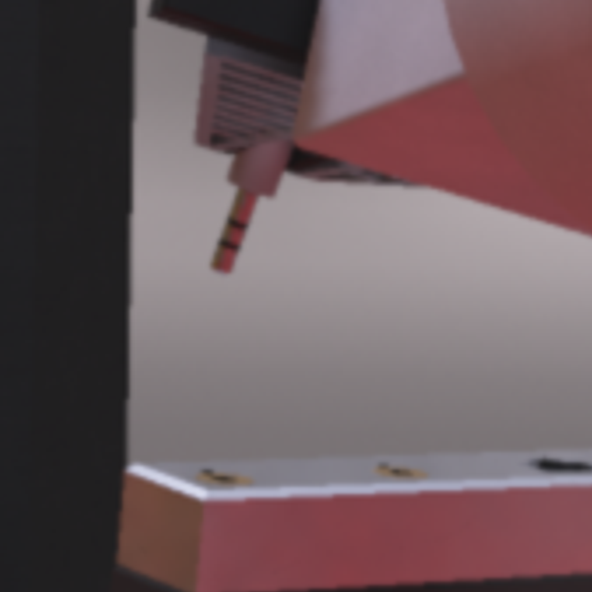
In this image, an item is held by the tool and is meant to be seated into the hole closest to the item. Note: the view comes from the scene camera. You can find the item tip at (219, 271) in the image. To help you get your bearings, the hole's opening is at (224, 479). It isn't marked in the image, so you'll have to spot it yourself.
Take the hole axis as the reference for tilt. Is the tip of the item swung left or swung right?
It's swung left.

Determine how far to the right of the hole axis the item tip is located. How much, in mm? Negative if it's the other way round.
-3.6

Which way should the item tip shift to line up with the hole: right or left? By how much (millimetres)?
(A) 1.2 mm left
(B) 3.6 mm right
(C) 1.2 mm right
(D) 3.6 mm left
B

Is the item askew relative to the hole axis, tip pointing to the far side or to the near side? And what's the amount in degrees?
Can't tell exactly from this view: probably between 20.0° to the near side and 14.0° to the far side. A closer look or another angle would help.

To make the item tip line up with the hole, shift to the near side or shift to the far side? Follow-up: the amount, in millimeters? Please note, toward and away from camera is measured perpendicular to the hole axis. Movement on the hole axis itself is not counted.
Unclear from this view: somewhere between 0.0 mm and 13.0 mm to the far side. I'd look again from closer, or from another side.
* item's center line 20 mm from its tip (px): (263, 150)
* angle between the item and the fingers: 65.5°
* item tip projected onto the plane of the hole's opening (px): (200, 484)
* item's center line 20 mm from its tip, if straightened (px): (231, 142)
